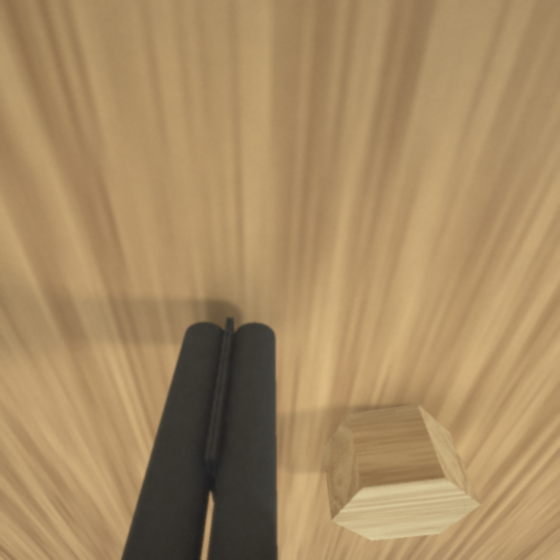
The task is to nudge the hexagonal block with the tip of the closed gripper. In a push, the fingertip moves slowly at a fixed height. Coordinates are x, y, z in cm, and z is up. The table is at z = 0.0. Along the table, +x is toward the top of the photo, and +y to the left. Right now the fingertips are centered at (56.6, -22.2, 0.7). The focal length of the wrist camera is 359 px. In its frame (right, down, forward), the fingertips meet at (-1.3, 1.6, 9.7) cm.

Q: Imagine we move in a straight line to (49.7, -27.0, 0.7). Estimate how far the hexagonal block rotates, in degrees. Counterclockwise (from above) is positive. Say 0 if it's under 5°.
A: 17
